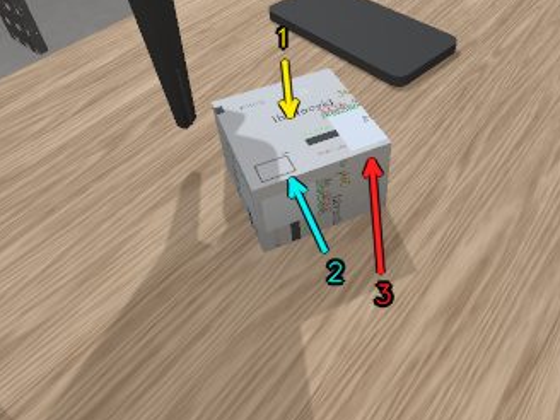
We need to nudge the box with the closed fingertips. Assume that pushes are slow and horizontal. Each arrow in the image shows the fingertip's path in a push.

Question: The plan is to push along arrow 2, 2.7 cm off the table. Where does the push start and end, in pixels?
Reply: From [324, 250] to [292, 180]

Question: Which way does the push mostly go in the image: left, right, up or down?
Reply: up

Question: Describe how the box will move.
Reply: It slides, and turns clockwise by about 10° (seen from above).
